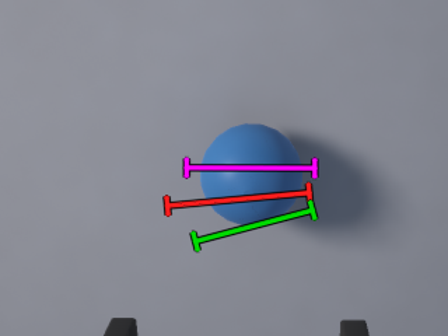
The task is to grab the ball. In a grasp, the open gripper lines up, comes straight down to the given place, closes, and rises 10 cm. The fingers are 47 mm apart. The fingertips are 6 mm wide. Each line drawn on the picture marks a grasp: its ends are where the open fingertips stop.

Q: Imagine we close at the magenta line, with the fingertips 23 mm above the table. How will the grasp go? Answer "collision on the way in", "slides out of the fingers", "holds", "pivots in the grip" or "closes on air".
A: holds
